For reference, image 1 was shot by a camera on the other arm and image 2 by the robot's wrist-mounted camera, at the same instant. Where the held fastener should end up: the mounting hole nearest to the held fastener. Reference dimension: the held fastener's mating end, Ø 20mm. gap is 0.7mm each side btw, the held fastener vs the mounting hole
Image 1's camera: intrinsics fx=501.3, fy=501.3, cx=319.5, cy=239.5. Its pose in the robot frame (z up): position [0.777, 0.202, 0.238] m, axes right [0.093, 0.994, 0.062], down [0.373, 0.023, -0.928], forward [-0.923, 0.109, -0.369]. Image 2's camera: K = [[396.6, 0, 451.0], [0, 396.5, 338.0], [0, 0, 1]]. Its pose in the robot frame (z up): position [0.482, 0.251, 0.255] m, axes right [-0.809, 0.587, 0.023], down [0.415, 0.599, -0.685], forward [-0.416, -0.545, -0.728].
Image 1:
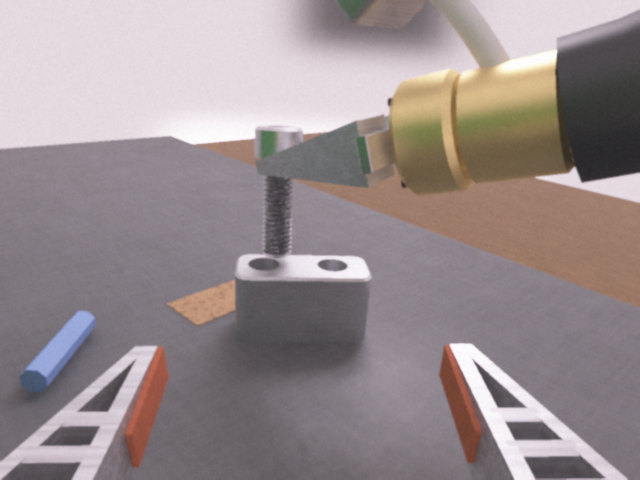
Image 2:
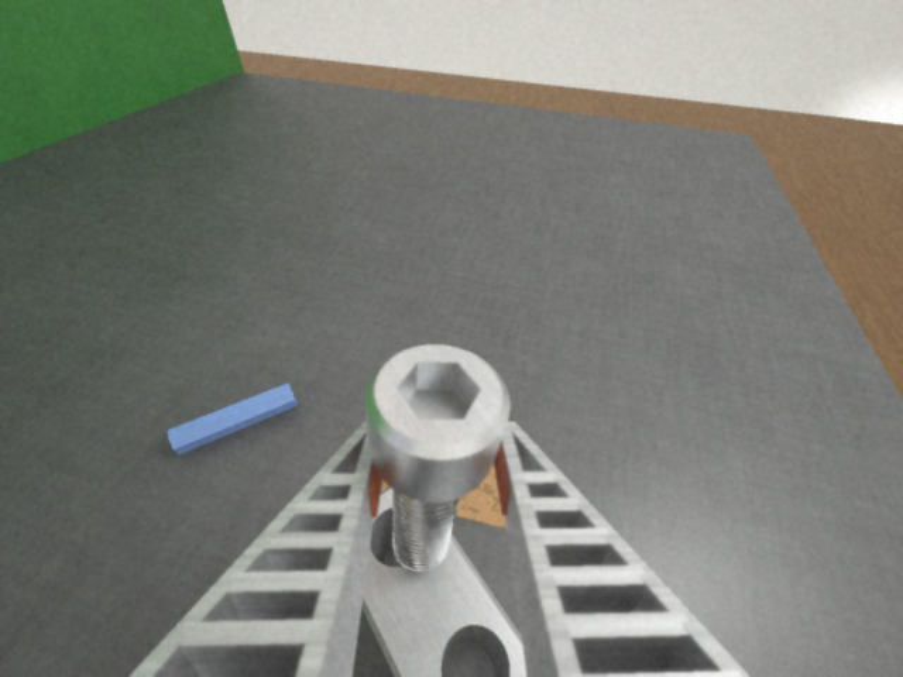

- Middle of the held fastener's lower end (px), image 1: (276,253)
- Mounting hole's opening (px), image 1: (263,263)
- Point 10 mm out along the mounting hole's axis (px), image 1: (264,250)
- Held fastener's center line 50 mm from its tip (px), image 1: (278,180)
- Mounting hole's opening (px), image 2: (397,535)
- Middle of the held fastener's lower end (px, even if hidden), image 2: (420,542)
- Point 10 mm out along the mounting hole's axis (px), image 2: (395,526)
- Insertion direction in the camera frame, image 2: [-0.02, 0.69, 0.73]
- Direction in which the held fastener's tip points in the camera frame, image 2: [-0.10, 0.73, 0.67]
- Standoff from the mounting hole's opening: 5.6 mm
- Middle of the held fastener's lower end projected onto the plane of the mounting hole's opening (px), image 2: (420,547)
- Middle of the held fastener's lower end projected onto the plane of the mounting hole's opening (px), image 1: (276,261)
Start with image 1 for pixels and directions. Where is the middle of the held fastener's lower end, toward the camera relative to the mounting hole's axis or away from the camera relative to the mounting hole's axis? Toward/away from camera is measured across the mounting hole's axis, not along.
Away
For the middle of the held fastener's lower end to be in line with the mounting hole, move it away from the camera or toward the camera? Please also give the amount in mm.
Toward, 4.7 mm
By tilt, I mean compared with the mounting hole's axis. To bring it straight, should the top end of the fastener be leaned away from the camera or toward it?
Lean it 6 degrees toward the camera.
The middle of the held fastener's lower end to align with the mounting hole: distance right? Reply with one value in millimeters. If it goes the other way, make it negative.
-8.5
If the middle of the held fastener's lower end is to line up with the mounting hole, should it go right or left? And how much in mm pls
Left, 8.5 mm
